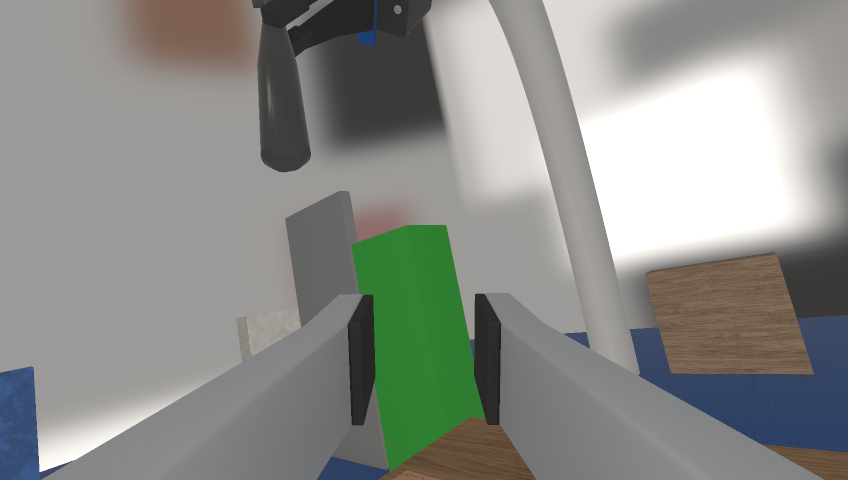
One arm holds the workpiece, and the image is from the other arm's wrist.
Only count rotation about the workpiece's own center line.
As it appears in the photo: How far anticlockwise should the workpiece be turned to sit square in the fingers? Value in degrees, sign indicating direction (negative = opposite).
-6.3
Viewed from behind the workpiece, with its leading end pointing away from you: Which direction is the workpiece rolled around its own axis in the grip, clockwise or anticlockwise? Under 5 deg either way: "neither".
Clockwise
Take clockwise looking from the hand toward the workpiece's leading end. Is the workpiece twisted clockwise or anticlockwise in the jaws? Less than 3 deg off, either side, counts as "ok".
Clockwise
